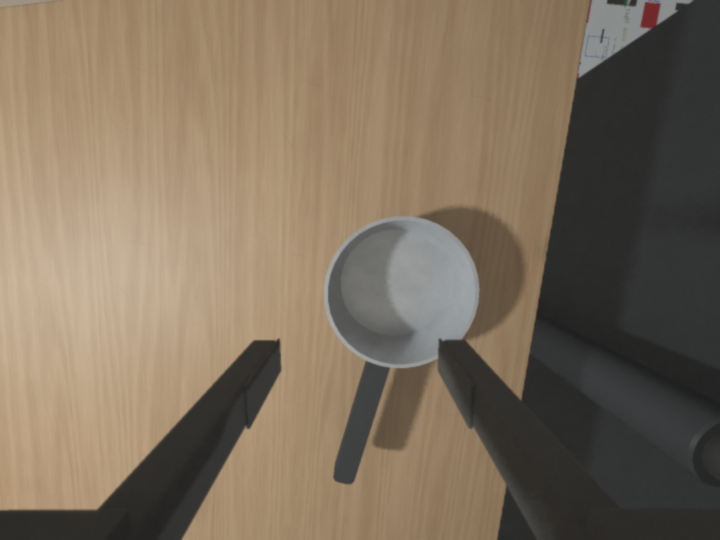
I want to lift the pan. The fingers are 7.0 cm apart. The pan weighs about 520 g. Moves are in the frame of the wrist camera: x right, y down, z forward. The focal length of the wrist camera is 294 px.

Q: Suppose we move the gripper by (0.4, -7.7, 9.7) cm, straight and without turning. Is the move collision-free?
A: Yes

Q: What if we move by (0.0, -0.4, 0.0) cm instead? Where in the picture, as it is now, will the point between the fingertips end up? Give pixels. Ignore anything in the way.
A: (359, 346)

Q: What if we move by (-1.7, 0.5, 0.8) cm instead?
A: (322, 361)

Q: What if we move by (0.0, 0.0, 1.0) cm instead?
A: (359, 348)

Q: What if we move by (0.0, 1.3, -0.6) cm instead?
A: (359, 387)
